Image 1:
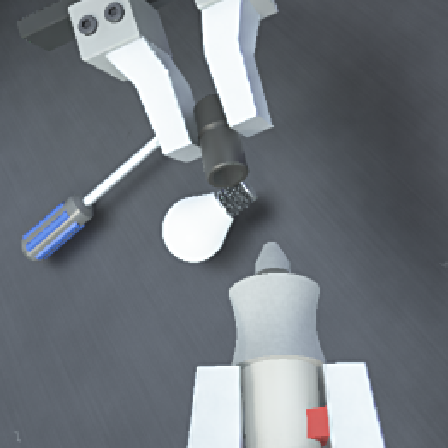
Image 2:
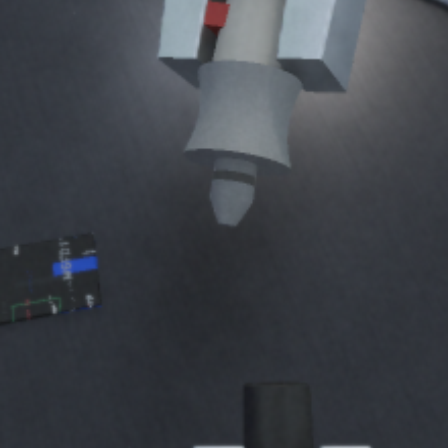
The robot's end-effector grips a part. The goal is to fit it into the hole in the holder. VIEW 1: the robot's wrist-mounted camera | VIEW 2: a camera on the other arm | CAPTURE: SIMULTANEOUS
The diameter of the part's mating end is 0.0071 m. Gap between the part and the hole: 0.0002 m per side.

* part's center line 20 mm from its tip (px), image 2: [245, 106]
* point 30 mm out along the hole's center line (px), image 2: [270, 192]

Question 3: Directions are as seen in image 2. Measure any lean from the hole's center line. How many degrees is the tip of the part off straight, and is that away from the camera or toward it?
3°, away from the camera
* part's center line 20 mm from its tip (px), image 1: [277, 344]

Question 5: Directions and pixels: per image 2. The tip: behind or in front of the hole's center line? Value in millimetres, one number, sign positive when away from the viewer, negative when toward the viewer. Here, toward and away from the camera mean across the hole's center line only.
-5.3

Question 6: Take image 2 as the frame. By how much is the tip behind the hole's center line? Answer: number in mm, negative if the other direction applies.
-5.3
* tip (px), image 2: [226, 225]

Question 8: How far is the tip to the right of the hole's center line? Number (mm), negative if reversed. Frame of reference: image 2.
-7.4
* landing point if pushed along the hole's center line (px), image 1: [248, 154]

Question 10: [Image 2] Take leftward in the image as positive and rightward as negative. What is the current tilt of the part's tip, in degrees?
10°
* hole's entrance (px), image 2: [276, 383]
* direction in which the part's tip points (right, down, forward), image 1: [-0.02, -0.73, 0.68]
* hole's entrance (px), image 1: [227, 176]
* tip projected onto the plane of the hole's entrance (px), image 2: [228, 384]
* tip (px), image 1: [271, 245]
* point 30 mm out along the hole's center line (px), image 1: [253, 294]
